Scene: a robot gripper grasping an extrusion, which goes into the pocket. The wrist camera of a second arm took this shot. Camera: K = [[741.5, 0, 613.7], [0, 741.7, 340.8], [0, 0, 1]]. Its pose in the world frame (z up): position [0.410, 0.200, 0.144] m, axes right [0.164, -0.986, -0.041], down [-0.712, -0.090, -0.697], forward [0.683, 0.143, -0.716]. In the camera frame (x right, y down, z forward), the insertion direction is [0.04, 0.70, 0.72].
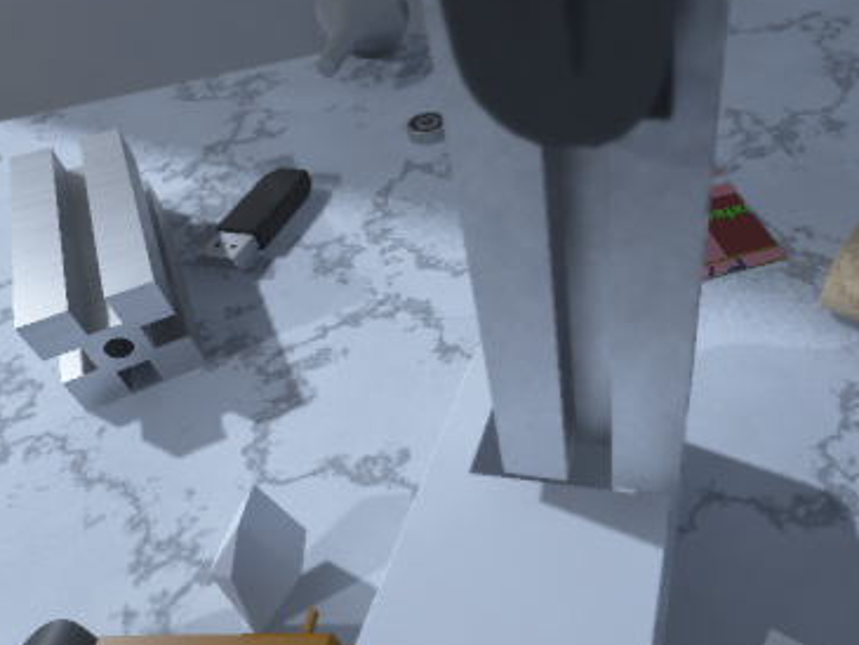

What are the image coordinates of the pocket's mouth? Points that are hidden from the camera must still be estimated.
(568, 416)
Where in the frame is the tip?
(604, 417)
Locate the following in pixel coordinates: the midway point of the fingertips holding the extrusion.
(606, 41)
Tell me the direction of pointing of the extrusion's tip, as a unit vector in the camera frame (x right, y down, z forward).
[0.00, 0.72, 0.69]
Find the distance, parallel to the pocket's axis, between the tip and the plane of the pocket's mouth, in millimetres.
4 mm
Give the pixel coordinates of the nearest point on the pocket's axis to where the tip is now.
(566, 403)
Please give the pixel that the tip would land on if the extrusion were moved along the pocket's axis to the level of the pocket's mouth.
(605, 430)
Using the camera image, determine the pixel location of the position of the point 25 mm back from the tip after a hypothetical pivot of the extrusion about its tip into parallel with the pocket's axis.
(597, 320)
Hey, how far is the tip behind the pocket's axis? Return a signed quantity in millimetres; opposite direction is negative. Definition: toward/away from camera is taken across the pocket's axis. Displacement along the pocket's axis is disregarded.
-4
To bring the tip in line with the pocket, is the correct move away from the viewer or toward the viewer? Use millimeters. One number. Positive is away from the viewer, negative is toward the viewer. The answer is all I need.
+4
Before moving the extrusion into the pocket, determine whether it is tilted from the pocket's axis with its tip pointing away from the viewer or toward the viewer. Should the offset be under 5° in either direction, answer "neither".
neither
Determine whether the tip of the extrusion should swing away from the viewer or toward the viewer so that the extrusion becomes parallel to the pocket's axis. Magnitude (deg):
2° away
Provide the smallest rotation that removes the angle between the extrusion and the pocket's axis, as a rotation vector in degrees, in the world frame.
[-2, -3, 0]
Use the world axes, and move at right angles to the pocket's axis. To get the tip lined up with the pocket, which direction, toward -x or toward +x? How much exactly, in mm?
2 mm +x
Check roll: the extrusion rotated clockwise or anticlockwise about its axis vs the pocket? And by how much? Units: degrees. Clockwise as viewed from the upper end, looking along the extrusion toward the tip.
0°
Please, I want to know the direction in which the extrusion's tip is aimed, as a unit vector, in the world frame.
[-0.04, 0.03, -1.00]
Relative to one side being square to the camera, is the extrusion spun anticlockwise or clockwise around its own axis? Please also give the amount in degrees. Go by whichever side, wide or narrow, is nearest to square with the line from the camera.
11° clockwise
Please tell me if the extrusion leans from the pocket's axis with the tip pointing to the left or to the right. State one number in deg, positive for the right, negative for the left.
-2
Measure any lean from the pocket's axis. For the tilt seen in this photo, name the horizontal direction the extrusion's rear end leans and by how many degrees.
Right, 2°
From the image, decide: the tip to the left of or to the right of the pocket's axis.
Right
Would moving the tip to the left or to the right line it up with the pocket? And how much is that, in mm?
7 mm left
